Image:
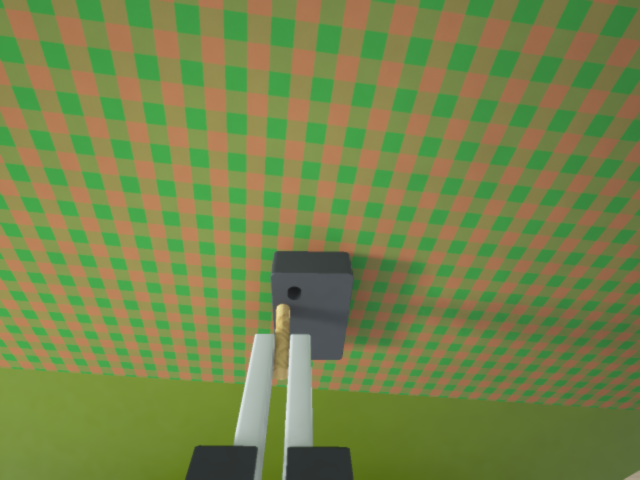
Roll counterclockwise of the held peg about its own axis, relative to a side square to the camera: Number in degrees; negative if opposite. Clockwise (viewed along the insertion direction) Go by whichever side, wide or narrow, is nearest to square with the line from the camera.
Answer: 2
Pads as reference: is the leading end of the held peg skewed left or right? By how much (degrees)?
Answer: 2° left
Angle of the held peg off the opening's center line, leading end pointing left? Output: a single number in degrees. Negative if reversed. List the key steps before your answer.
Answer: Leading end at (283, 310)
30 mm back along its center line: (281, 362)
If it were straight, that would be at (279, 362)
The difference has a component of 2.7 px right
At about 2.33 px/mm, that's 2.7 / 2.33 = 1.2 mm
Its rear end leans asin(1.2 / 30) = 2° that way, so its leading end points left
Answer: 2
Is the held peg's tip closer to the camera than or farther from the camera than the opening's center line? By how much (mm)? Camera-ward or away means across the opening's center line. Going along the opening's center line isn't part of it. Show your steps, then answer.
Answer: Leading end at (283, 310), opening at (294, 293)
Gap along the axis ≈ 0.3 mm
Pushed straight in, it lands at (283, 309)
Its miss has a component of 16.8 px farther from the camera
Scale that way ≈ 1.41 px/mm
Offset = 16.8 / 1.41 = 11.9 mm
Answer: 11.9 mm farther
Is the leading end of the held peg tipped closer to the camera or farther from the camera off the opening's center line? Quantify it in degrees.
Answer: 0°
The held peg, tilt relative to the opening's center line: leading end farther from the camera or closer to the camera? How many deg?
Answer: 0°
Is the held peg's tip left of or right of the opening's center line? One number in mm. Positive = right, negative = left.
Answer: -5.1
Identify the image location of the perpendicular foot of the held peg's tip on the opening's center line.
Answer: (294, 293)
